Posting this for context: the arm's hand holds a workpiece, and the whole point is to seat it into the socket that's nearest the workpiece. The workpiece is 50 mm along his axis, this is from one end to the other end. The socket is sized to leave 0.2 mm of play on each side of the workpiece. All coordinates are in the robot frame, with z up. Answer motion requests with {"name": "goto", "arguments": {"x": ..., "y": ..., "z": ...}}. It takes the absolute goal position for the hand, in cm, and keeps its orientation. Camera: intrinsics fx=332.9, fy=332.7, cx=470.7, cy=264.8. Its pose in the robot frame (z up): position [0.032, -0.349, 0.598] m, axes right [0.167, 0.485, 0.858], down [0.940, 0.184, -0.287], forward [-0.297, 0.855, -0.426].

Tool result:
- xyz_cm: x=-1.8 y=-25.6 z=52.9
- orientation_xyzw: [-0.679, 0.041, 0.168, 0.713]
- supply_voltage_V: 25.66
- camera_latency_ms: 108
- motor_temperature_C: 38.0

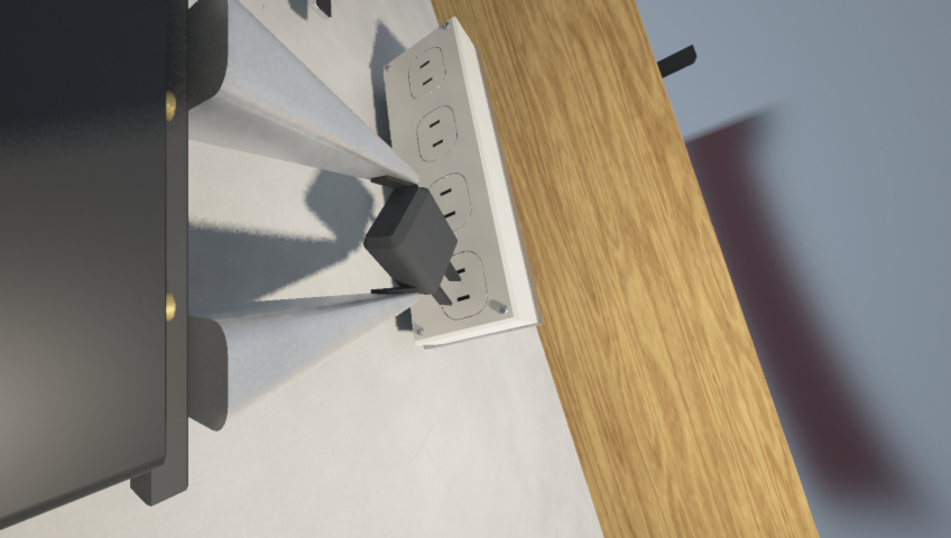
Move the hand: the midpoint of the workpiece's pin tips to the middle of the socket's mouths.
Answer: {"name": "goto", "arguments": {"x": -2.1, "y": -25.1, "z": 53.2}}

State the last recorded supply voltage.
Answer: 25.66 V
